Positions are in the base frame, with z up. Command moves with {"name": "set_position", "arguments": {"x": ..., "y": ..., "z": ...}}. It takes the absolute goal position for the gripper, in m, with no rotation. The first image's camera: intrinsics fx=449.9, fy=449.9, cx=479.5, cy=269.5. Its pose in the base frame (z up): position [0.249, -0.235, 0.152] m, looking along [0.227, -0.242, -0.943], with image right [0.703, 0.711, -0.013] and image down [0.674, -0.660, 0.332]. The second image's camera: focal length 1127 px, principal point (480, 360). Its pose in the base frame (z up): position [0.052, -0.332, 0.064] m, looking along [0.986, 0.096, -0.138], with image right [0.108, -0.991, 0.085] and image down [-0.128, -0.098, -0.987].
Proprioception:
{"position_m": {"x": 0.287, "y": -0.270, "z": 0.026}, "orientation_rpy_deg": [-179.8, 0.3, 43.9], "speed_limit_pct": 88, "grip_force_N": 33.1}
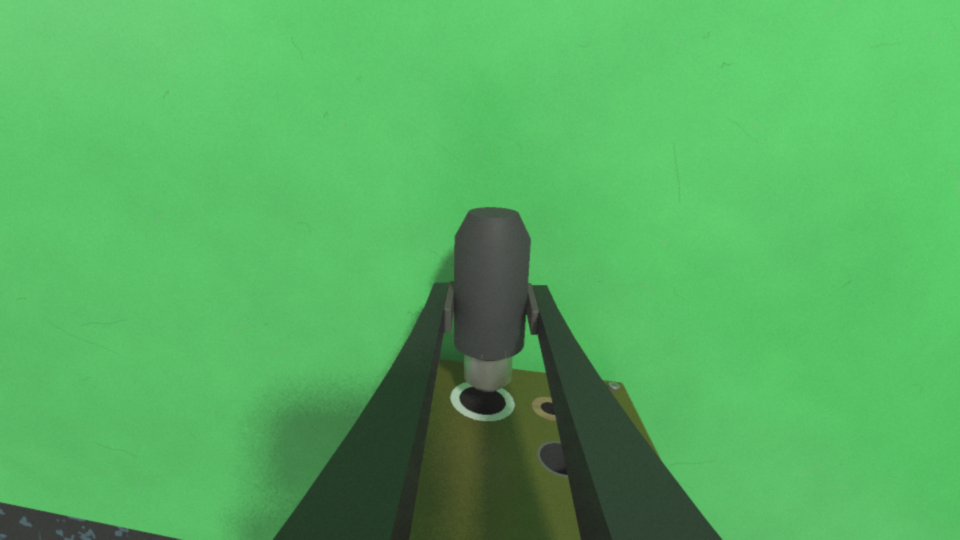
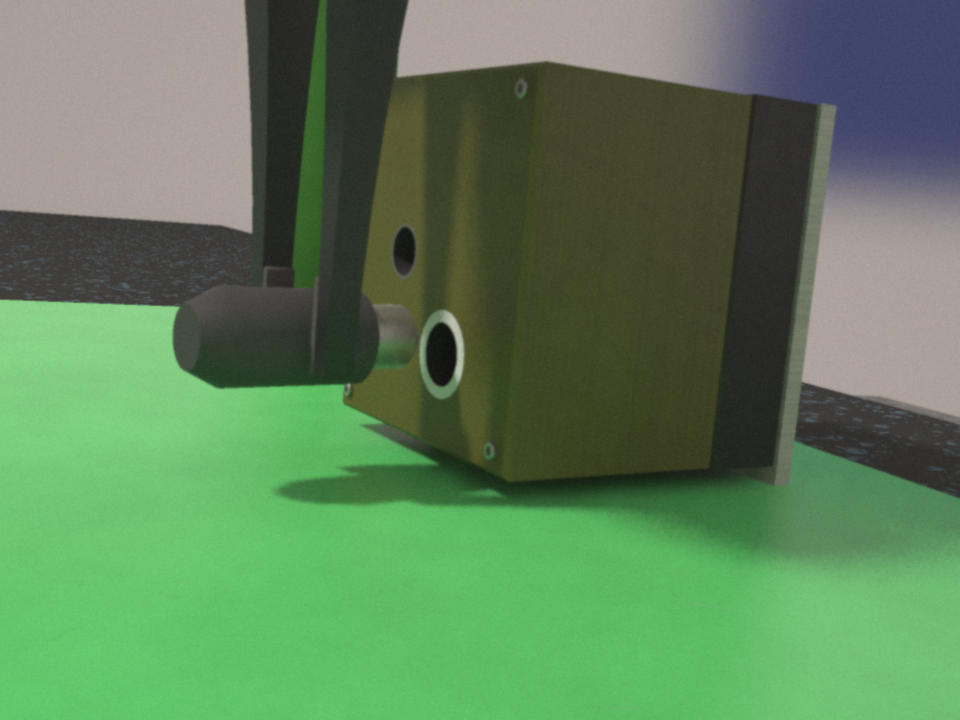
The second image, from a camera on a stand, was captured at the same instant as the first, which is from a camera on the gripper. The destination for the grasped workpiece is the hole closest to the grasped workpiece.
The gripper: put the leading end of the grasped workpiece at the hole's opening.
{"name": "set_position", "arguments": {"x": 0.293, "y": -0.278, "z": 0.022}}
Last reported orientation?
[-179.8, 0.3, 43.9]
